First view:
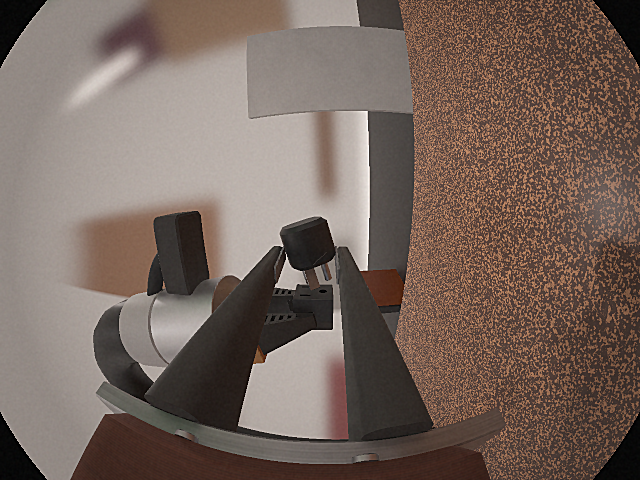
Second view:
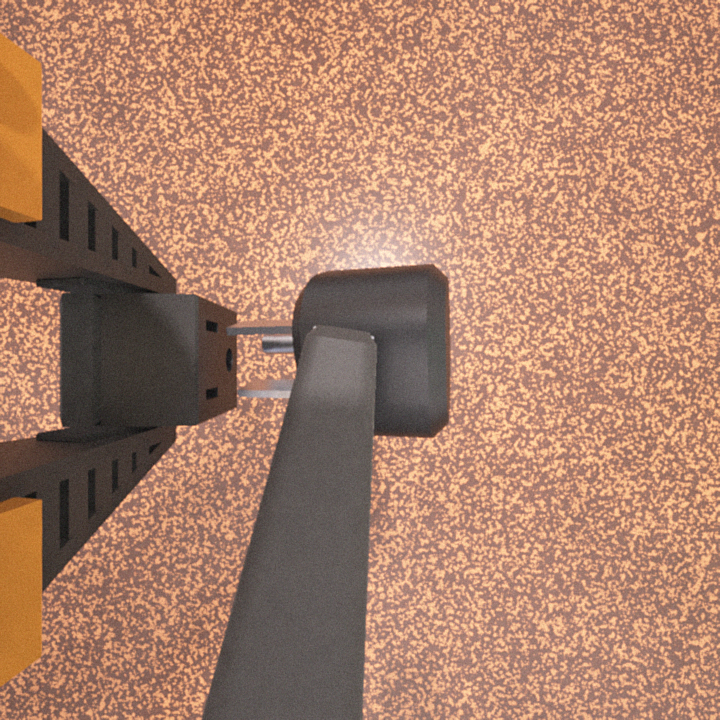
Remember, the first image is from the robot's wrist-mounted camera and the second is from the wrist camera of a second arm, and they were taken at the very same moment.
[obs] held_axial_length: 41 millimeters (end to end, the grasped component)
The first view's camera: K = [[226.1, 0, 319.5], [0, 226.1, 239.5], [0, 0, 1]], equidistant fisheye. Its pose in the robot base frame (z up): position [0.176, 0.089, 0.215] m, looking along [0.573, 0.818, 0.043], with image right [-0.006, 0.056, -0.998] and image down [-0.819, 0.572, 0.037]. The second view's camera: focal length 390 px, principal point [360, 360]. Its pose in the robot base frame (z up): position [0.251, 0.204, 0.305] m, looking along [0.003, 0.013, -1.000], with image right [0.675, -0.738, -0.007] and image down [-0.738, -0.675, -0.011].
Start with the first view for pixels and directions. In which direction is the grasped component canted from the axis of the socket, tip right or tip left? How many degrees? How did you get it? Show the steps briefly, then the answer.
Tip at [320, 282]
30 mm back along its center line: [306, 239]
If it were straight, that would be at [320, 237]
The difference has a component of 14.2 px left
At about 1.62 px/mm, that's 14.2 / 1.62 = 8.8 mm
Its tail end leans asin(8.8 / 30) = 17° that way, so its tip points right
=> right, 17 deg
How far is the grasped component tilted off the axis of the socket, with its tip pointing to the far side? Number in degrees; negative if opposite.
-1
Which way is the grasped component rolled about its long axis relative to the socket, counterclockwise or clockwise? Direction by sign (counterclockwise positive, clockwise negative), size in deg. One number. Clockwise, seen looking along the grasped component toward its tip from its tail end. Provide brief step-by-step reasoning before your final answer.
Across its tip, its midline runs from [308, 287] to [331, 278]
Matched to the socket, that would run from [308, 285] to [332, 279]
So it's rolled about 17° counterclockwise
=> 17
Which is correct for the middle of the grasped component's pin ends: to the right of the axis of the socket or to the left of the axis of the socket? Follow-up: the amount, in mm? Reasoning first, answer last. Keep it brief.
Tip at [320, 282], socket at [313, 291]
Gap along the axis ≈ 5.3 mm
Pushed straight in, it lands at [320, 290]
Its miss has a component of 6.6 px right
Scale that way ≈ 1.53 px/mm
Offset = 6.6 / 1.53 = 4.3 mm
=> right, 4.3 mm
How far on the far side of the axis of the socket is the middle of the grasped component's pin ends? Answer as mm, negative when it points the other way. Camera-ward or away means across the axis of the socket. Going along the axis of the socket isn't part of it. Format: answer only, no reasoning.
1.7
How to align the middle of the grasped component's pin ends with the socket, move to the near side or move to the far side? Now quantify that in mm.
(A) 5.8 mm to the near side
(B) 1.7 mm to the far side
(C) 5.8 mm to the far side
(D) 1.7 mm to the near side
D
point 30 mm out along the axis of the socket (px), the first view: [313, 246]
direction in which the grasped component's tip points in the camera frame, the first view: [0.29, 0.94, 0.20]
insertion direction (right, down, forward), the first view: [0.00, 0.98, 0.22]
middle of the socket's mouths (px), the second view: [220, 359]
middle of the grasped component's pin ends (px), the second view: [252, 351]
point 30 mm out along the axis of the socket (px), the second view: [368, 359]
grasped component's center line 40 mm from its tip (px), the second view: [442, 349]
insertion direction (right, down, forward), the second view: [-1.00, 0.00, -0.04]
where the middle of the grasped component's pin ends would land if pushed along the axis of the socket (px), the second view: [227, 351]
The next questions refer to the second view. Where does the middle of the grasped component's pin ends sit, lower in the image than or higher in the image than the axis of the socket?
higher
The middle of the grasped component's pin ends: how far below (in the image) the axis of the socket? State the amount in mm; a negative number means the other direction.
-1.8
